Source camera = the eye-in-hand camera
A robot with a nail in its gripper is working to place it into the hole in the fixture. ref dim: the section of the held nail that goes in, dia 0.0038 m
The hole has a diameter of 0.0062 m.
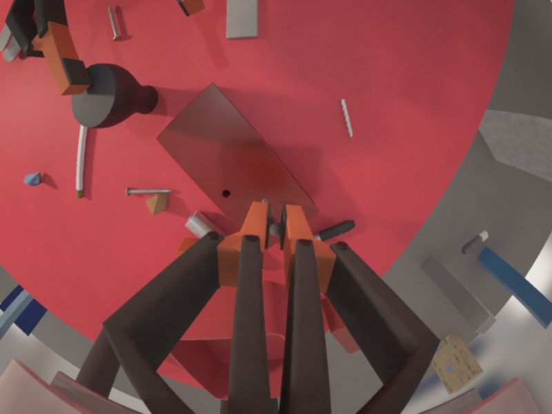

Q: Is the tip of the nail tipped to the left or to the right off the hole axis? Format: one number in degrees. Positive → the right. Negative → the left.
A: -8
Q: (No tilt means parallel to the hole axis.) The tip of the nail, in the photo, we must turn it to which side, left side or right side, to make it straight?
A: right
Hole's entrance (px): [226, 193]
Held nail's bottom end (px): [263, 198]
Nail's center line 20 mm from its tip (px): [268, 209]
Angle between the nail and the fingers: 12 deg
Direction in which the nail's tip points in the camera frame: [-0.20, -0.38, 0.90]
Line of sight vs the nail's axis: 22 deg
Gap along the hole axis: 4.6 mm
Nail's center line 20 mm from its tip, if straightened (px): [263, 209]
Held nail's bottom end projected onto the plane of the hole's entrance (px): [263, 196]
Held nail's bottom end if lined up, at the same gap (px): [225, 196]
